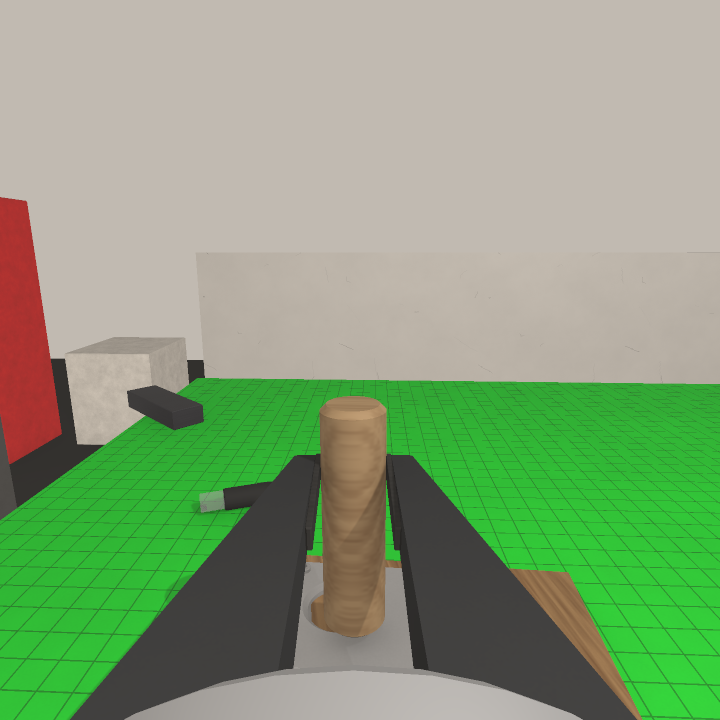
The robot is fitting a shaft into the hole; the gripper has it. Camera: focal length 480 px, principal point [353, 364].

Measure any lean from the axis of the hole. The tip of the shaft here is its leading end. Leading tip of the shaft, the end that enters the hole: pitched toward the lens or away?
Toward the lens
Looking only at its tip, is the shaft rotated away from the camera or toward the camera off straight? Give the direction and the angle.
Toward the camera, 2°
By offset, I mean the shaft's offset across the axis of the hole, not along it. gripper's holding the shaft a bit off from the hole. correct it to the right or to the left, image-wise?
to the left
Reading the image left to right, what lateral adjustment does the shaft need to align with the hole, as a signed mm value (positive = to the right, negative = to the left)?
-5.5 mm
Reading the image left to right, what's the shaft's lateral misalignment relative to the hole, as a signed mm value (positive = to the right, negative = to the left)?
+5.5 mm
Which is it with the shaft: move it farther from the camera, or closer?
Move it farther from the camera, 12.3 mm.
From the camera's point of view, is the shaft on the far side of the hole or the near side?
The near side
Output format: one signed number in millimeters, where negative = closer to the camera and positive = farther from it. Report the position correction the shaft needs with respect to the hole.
12.3
